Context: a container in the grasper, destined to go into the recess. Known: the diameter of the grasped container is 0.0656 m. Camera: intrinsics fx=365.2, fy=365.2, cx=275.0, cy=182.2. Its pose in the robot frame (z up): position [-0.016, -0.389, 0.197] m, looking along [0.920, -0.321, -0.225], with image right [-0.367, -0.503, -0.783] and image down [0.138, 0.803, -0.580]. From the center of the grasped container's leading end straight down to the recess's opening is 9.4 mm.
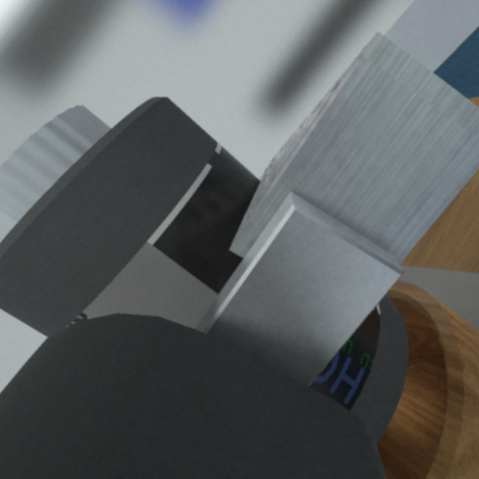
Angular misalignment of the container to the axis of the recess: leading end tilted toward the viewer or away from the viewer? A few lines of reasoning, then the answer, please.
If it were straight, the container would be seen about 56° from end-on
It's seen about 51° from end-on
Its back end leans 56 - 51 = 5° toward the viewer, so its leading end points away from the viewer
Final answer: away

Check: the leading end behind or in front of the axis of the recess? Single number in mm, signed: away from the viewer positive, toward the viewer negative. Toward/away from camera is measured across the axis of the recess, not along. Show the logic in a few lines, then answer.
Leading end at (328, 371), recess at (350, 391)
Gap along the axis ≈ 9.4 mm
Pushed straight in, it lands at (348, 383)
Its miss has a component of 5.2 px away from the viewer
Scale that way ≈ 1.93 px/mm
Offset = 5.2 / 1.93 = 2.7 mm
Final answer: 2.7

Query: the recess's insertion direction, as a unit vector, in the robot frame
[0.00, 0.00, -1.00]

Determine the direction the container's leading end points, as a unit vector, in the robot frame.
[0.09, 0.07, -0.99]

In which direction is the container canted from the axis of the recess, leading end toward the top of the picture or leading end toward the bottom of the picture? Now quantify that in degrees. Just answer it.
down, 4°

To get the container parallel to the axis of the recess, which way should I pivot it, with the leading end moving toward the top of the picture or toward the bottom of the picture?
up

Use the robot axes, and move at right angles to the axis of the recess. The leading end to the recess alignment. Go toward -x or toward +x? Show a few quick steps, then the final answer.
Move toward the bottom of the picture ≈ 1.8 mm, along [-0.03, 1.00, 0.00]
Move away from the viewer ≈ -2.7 mm, along [1.00, 0.03, 0.00]
x: 1.8 × -0.03 + -2.7 × 1.0 = -2.8 mm
Final answer: -x
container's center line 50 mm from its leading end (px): (218, 288)
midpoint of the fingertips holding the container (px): (222, 255)
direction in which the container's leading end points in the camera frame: [0.71, 0.65, 0.28]
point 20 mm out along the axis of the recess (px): (305, 364)
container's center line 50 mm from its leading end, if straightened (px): (208, 296)
